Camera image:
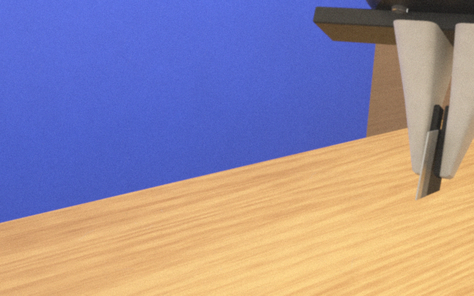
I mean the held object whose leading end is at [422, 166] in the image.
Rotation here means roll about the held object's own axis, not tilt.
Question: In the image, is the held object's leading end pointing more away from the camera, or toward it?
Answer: Toward
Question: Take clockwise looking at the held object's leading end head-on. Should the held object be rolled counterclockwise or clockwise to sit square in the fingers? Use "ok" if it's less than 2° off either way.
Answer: Counterclockwise
